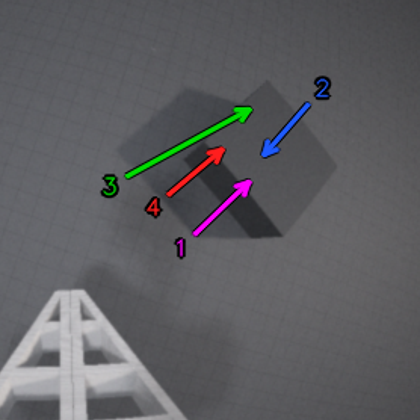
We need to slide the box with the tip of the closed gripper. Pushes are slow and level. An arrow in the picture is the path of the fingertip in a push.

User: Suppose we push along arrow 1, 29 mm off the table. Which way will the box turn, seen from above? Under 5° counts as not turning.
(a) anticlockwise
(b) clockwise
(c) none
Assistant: c
